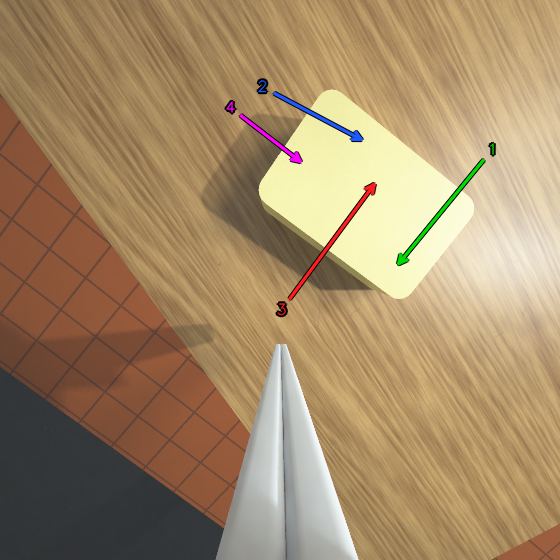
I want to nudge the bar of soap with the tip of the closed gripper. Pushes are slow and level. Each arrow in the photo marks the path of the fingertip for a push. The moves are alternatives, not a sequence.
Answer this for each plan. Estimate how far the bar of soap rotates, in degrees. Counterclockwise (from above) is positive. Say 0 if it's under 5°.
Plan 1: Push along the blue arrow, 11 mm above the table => -21
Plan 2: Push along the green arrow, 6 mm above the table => -35
